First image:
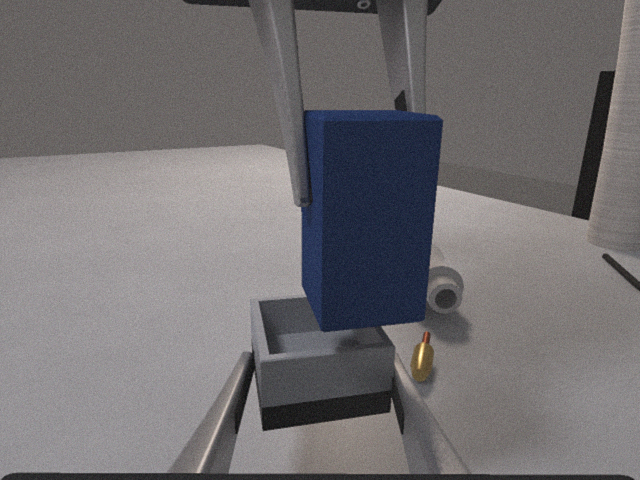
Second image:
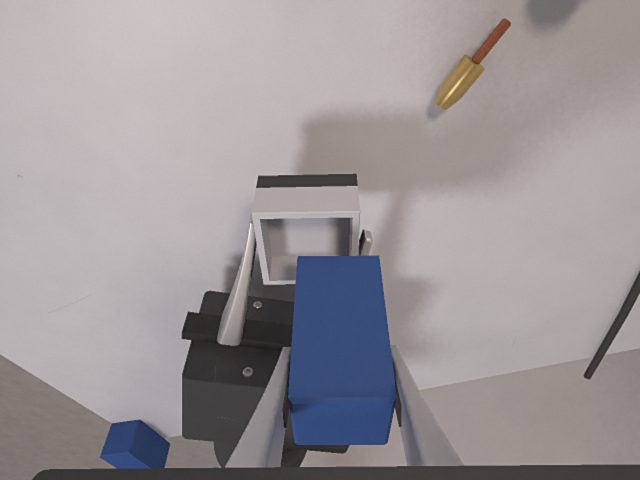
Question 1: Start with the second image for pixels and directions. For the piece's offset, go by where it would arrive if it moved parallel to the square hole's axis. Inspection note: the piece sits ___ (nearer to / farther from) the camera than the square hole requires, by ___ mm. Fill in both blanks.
Farther from, 8.0 mm

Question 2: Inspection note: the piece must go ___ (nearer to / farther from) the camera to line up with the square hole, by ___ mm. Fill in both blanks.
Nearer to, 8.0 mm

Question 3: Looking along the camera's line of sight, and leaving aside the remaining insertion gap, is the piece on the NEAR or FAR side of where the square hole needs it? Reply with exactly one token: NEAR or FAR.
FAR

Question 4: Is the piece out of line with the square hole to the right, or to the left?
right
